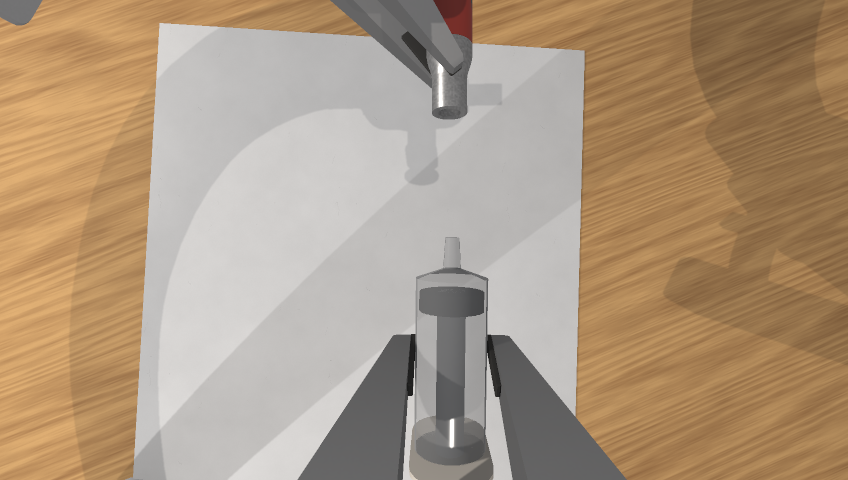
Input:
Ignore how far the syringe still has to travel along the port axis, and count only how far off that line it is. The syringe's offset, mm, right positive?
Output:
1 mm

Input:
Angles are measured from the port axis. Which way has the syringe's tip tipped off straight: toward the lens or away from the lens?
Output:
Toward the lens, by 9°.

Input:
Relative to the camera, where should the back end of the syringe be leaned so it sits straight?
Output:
Toward the camera

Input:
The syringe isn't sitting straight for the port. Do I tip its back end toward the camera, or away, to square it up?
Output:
Toward

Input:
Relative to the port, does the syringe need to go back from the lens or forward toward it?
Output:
Forward toward the lens, 6 mm.

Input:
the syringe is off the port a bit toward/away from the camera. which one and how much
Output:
away, 6 mm
